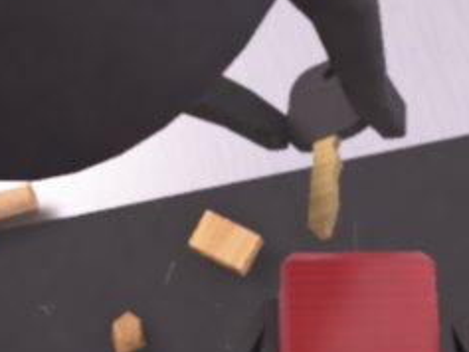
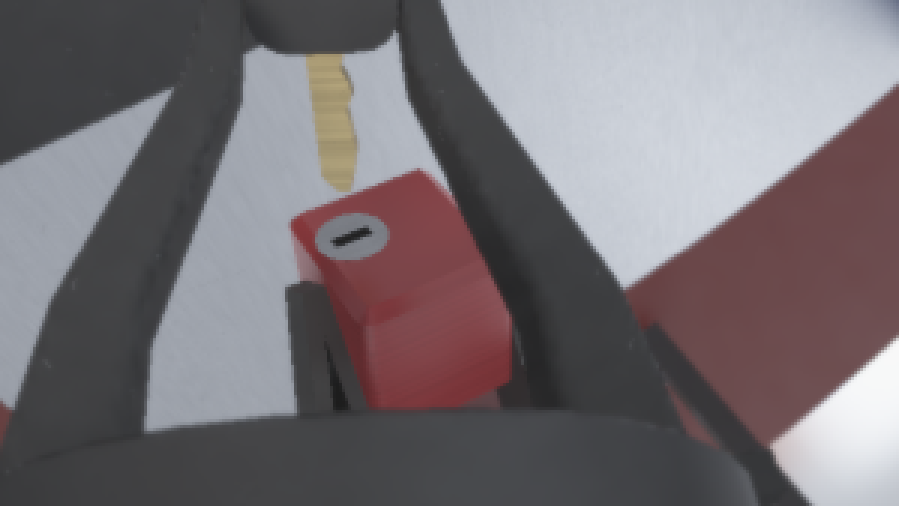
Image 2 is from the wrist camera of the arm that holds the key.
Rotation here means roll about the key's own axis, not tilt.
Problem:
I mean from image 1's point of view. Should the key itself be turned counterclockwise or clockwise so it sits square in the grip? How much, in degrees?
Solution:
Clockwise, 13 degrees
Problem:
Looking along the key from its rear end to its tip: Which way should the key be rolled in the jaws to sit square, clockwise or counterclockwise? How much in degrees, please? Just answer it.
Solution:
Counterclockwise, 13 degrees
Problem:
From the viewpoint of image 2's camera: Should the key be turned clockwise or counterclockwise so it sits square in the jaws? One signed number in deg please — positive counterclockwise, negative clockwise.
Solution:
13
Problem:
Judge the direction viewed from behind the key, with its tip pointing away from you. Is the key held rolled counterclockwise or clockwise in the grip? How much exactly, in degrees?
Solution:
Clockwise, 13 degrees
